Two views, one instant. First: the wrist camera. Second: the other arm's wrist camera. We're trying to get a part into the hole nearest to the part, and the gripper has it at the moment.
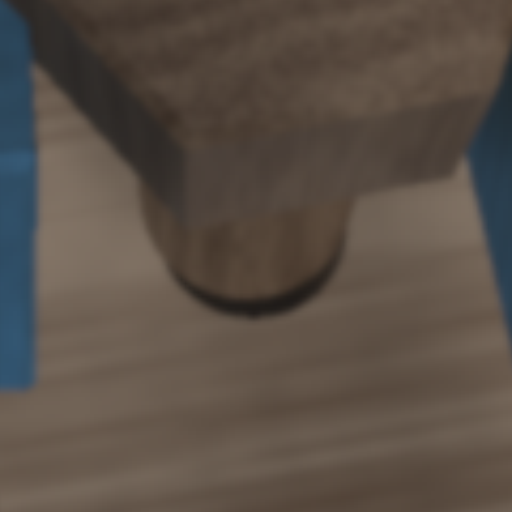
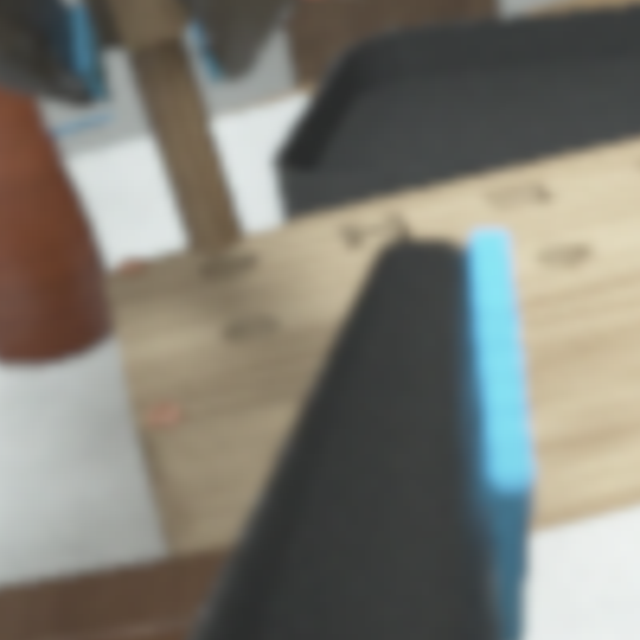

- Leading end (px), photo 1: [245, 194]
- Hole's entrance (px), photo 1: [250, 223]
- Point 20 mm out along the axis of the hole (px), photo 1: [296, 155]
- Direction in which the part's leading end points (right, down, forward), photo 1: [0.11, 0.23, 0.97]
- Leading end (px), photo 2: [217, 243]
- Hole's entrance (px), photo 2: [250, 328]
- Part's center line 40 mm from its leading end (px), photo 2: [148, 24]
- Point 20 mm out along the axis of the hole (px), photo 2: [228, 225]
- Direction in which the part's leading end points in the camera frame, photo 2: [0.26, 0.86, 0.44]
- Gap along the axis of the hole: 17.6 mm
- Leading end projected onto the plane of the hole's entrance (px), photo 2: [237, 334]
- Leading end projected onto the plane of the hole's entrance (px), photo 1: [210, 250]

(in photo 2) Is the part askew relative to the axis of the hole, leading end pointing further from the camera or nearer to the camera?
Nearer

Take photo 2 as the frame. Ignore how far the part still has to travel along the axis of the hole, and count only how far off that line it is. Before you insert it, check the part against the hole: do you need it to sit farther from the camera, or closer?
Farther

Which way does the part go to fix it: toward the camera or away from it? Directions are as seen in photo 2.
Away from the camera, 1.2 mm.

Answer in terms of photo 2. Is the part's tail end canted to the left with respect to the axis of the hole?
Yes

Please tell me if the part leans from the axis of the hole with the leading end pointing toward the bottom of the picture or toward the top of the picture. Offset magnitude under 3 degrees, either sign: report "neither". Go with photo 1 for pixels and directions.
neither
